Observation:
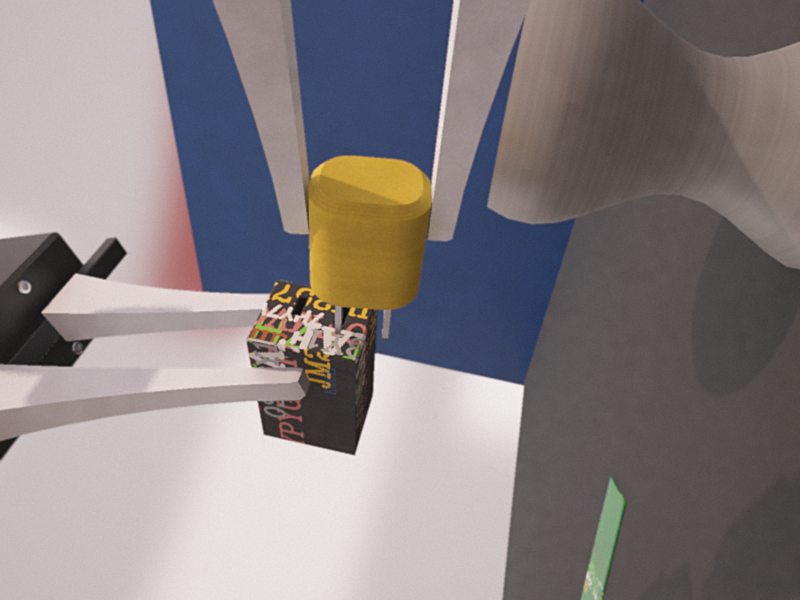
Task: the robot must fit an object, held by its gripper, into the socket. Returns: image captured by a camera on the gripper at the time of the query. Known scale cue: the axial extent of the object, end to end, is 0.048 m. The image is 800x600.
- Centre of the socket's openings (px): (321, 309)
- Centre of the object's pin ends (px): (362, 328)
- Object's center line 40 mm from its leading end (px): (369, 210)
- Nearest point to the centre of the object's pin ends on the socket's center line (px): (321, 302)
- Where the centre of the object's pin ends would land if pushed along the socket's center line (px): (361, 335)
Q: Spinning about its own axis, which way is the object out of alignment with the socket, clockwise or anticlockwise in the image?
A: It's out anticlockwise.
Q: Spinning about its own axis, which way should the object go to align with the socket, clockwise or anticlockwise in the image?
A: It should go clockwise.
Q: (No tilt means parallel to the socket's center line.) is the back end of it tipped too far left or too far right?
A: right
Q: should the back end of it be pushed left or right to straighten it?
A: left
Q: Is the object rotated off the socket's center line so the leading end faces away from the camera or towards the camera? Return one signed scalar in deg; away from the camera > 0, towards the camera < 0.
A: 0
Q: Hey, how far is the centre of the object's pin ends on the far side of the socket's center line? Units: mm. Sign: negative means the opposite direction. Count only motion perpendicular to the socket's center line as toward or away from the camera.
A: -9.9
